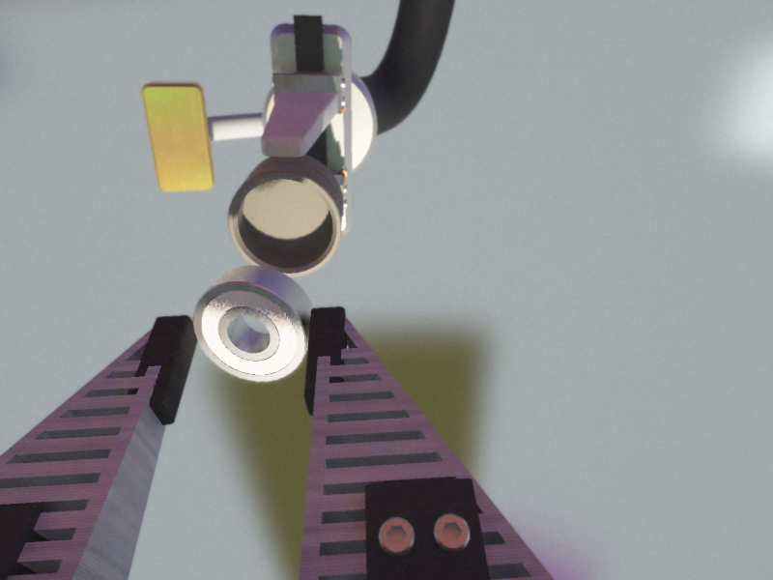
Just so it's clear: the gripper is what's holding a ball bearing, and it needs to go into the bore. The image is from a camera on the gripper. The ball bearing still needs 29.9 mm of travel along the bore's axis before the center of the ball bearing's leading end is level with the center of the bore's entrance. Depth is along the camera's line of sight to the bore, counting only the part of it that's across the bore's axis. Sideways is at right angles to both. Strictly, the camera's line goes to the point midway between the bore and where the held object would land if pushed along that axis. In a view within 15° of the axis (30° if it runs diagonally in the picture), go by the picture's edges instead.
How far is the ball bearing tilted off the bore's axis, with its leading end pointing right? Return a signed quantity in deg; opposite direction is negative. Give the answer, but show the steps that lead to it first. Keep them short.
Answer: Leading end at (262, 315)
10 mm back along its center line: (246, 337)
If it were straight, that would be at (255, 338)
The difference has a component of 8.2 px left
At about 4.51 px/mm, that's 8.2 / 4.51 = 1.8 mm
Its rear end leans asin(1.8 / 10) = 10° that way, so its leading end points right
So: 10
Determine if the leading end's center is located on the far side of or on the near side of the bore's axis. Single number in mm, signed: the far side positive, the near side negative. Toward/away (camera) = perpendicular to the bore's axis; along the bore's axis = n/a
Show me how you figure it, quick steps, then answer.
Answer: Leading end at (262, 315), bore at (285, 227)
Gap along the axis ≈ 29.9 mm
Pushed straight in, it lands at (279, 264)
Its miss has a component of 36.7 px to the far side
Scale that way ≈ 3.09 px/mm
Offset = 36.7 / 3.09 = 11.9 mm
So: 11.9
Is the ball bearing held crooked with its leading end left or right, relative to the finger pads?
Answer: Right
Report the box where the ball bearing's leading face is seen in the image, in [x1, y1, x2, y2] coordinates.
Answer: [209, 265, 316, 360]
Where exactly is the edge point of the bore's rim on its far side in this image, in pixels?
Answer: (271, 267)
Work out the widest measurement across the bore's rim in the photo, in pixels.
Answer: 97
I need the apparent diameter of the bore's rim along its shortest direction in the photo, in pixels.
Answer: 88
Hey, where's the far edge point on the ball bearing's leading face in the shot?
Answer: (249, 355)
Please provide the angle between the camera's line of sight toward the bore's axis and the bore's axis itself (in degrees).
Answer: 22
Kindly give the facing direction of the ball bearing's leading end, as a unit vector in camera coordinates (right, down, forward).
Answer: [0.14, -0.46, 0.88]
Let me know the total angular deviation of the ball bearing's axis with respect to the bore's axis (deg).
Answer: 11
